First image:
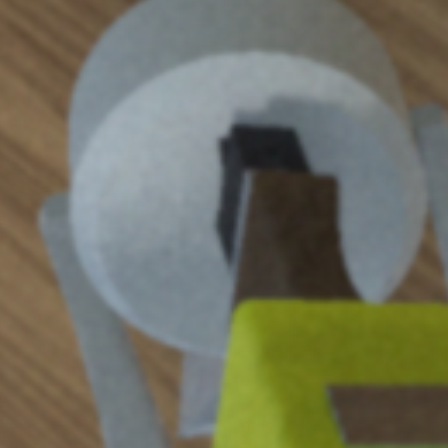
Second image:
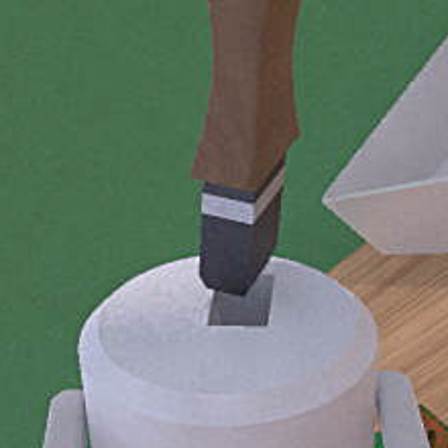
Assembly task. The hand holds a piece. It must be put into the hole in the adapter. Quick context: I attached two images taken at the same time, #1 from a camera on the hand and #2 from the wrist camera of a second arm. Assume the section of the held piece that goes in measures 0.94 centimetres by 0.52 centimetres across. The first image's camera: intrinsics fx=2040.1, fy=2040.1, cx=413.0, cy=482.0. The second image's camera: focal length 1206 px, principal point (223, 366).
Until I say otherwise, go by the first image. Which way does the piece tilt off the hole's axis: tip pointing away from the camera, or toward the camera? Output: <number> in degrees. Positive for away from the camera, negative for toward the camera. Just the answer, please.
-1
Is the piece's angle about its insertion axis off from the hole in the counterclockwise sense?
No.
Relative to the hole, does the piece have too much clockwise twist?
Yes.
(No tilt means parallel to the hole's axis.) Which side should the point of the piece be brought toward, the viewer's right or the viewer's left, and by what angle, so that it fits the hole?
The viewer's right, 6°
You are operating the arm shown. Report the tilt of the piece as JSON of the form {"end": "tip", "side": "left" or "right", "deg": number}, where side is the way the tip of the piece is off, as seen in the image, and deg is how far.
{"end": "tip", "side": "left", "deg": 6}
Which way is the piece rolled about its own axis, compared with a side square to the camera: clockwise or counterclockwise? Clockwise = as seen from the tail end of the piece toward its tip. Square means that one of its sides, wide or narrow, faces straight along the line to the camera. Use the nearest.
clockwise
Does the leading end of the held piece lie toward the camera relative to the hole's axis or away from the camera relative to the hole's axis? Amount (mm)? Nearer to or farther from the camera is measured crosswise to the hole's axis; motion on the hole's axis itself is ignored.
toward, 3 mm
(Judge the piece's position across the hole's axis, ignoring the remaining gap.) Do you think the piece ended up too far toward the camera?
Yes
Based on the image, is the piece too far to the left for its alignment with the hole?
Yes
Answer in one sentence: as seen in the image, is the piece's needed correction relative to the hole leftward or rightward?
Its needed correction is rightward.
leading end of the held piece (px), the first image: (250, 165)
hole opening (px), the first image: (261, 187)
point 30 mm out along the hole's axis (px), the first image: (295, 404)
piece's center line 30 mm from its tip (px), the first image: (325, 378)
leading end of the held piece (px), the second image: (237, 275)
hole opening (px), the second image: (242, 298)
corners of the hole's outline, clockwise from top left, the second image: (218, 272), (275, 274), (267, 326), (206, 325)
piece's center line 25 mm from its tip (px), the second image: (255, 43)
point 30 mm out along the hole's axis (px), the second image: (230, 9)
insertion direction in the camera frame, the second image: [0.04, 0.82, 0.57]
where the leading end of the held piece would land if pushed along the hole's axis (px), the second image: (237, 284)
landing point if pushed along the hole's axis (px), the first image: (249, 158)
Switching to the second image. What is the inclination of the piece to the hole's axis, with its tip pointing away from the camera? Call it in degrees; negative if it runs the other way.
+1
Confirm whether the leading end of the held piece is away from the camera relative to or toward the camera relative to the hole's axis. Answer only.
away
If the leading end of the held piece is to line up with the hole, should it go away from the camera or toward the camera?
toward
